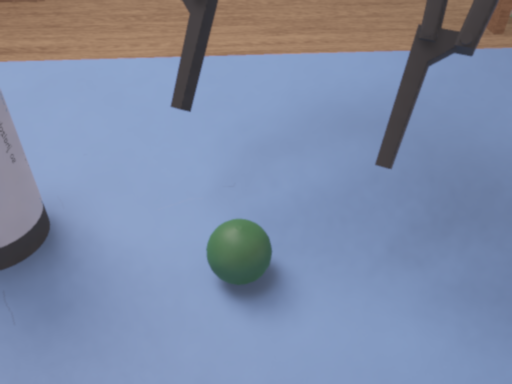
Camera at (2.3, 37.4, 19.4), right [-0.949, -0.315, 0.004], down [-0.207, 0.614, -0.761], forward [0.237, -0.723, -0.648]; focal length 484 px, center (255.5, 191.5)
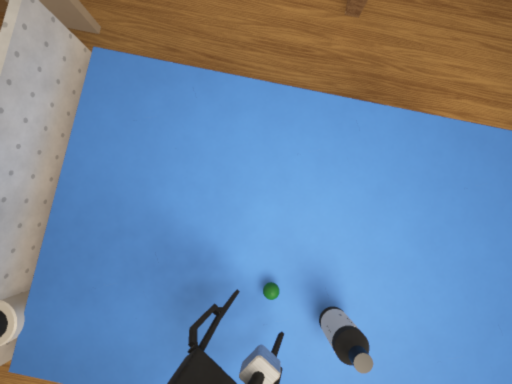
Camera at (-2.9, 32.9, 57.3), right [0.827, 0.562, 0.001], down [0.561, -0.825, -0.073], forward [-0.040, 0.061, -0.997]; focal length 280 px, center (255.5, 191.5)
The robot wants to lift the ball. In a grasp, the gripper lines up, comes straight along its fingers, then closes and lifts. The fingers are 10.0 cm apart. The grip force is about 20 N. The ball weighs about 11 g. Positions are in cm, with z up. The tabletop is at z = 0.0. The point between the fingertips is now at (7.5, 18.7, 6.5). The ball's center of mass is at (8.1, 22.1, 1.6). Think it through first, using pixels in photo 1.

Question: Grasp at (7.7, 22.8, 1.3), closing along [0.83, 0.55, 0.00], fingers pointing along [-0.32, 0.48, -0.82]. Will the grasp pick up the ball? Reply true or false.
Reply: Open fingertips: (138, 290) and (338, 250)
Their height above the table: 1.3 cm
Way in: clear.
The fingers overlap it by 2.4 cm from their tips.
Width at the pads: 3.2 cm
Once gripped, the pads press on it about 10° from head-on.
Weight: about 11 g
Center of mass: (239, 251)
The pads can hold that.
Answer: true
